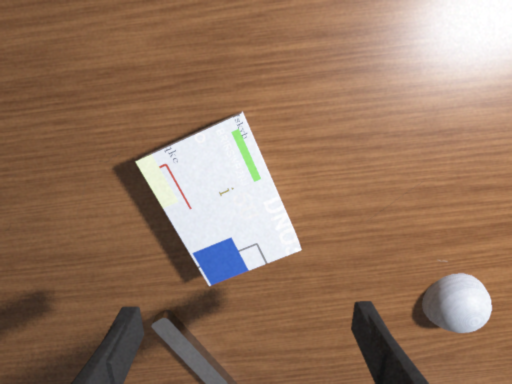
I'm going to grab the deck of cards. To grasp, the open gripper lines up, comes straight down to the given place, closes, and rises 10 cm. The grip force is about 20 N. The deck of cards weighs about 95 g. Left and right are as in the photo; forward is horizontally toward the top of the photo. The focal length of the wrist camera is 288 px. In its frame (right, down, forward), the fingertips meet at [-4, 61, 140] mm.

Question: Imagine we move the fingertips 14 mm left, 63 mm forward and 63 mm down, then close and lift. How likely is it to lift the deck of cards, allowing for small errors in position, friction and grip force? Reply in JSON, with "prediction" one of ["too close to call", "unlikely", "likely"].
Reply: {"prediction": "too close to call"}

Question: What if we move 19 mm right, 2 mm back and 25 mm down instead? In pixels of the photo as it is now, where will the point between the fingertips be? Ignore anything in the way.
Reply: [280, 287]

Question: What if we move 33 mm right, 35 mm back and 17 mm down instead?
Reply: [304, 343]
